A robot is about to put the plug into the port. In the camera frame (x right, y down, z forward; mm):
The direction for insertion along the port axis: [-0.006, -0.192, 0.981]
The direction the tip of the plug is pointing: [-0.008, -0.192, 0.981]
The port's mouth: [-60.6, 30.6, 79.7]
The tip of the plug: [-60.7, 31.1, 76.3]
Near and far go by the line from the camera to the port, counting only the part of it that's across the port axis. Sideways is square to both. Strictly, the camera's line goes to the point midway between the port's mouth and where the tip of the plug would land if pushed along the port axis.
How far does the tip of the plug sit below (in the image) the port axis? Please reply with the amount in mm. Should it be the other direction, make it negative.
-0.2
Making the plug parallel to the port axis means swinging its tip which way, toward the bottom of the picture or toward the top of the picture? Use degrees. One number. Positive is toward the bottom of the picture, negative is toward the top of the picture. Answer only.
0
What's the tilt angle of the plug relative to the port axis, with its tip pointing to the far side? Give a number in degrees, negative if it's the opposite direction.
0
